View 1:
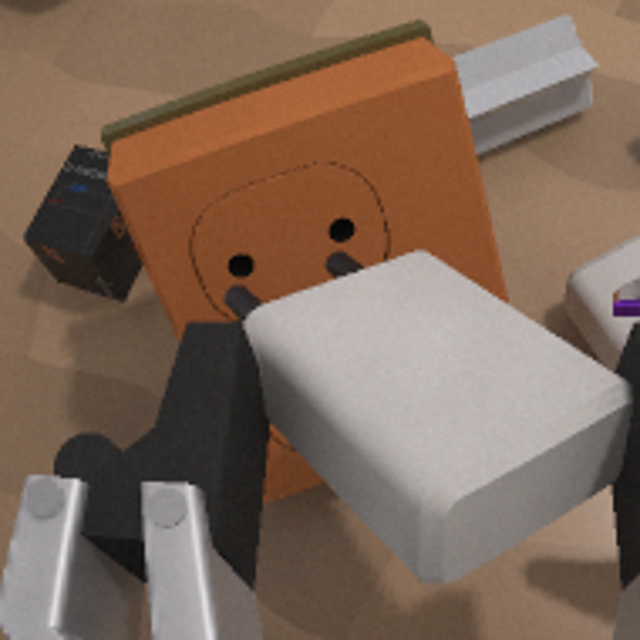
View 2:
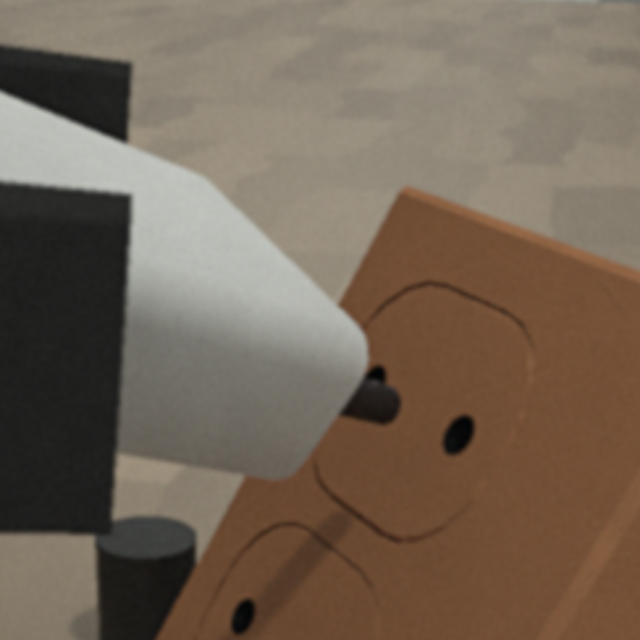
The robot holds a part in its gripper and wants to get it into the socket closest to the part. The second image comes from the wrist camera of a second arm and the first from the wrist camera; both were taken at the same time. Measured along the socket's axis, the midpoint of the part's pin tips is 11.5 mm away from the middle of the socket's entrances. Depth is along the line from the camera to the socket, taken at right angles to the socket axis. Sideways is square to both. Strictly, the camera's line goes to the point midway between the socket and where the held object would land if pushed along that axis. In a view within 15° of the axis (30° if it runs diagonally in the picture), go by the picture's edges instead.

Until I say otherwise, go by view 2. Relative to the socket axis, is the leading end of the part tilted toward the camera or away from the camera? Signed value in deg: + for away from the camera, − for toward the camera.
20
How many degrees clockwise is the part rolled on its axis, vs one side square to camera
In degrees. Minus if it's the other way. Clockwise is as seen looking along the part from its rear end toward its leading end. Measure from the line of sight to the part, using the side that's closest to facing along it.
23
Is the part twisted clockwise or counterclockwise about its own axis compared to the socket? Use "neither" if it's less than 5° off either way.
Clockwise
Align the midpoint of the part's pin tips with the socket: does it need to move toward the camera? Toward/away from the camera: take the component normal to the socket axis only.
Yes
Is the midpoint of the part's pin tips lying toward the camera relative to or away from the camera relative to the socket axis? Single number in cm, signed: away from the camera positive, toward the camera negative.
0.24
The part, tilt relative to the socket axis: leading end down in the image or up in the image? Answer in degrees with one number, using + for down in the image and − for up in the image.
-7
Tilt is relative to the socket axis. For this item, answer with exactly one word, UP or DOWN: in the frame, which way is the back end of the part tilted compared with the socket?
DOWN
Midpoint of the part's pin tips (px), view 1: (286, 277)
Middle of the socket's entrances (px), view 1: (291, 248)
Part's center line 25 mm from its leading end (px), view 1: (370, 349)
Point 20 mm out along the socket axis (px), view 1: (310, 302)
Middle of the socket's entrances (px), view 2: (413, 408)
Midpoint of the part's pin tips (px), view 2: (335, 354)
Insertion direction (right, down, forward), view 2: [0.75, 0.27, 0.60]
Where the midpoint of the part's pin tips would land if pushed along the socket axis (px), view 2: (407, 394)
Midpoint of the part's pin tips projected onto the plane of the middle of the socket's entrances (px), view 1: (277, 247)
